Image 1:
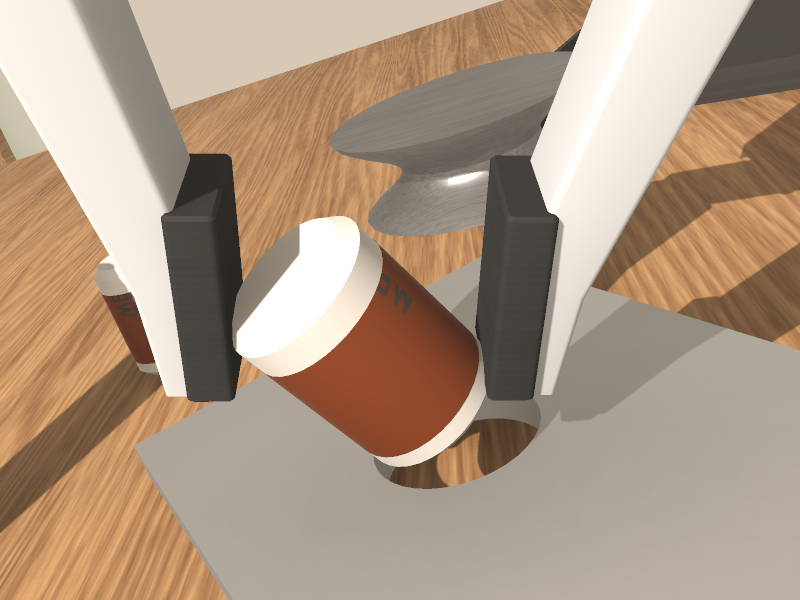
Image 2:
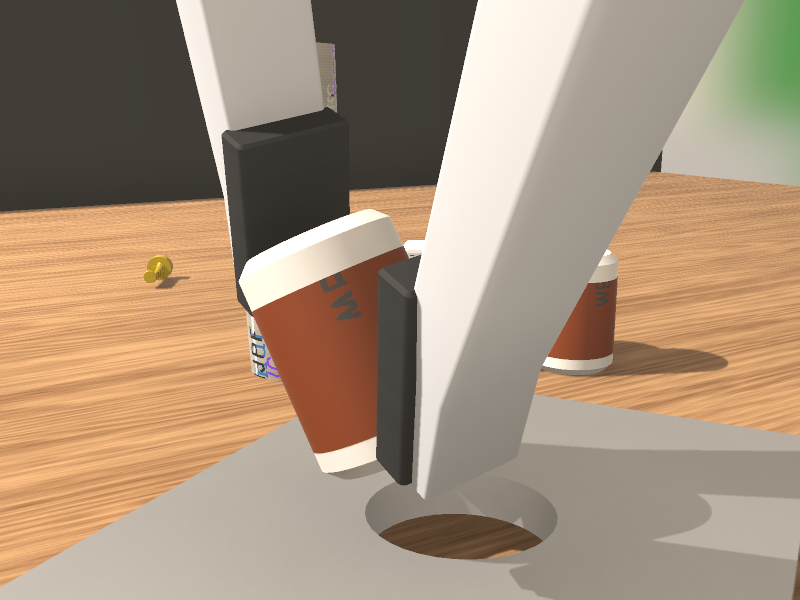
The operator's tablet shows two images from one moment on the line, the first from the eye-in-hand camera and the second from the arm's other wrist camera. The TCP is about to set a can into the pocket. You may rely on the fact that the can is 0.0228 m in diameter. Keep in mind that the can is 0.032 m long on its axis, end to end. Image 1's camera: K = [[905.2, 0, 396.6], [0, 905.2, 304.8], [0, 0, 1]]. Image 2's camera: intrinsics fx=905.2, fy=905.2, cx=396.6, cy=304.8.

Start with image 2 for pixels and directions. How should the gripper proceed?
Swing the can's tail end 24° right and 11° toward the camera, pivoting on its lower end. Shift the can 0.0084 m right and 0.0057 m away from the camera. Then slide it straight in.
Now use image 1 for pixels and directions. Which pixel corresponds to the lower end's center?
(434, 404)
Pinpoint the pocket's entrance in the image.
(455, 432)
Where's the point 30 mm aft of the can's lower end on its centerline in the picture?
(294, 285)
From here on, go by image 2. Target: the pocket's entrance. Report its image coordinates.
(460, 511)
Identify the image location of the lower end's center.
(402, 448)
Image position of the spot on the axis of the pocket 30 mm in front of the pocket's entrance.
(464, 314)
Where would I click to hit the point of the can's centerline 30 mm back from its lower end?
(315, 250)
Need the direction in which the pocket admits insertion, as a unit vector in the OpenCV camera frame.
[0.00, 0.97, 0.23]
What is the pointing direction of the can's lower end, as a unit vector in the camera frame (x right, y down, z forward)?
[0.40, 0.92, 0.03]
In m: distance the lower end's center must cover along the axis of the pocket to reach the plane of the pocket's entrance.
0.0120 m
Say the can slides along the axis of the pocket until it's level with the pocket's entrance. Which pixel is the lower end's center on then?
(402, 528)
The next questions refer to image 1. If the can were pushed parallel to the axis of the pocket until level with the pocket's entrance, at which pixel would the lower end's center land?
(457, 469)
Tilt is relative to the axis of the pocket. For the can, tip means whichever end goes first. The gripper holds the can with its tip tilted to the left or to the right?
The tip is tilted to the right.
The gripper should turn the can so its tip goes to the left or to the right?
So the tip goes to the left.
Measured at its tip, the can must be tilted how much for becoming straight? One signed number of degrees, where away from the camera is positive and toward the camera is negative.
-12°
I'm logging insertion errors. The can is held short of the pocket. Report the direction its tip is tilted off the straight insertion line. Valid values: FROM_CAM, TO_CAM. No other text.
FROM_CAM
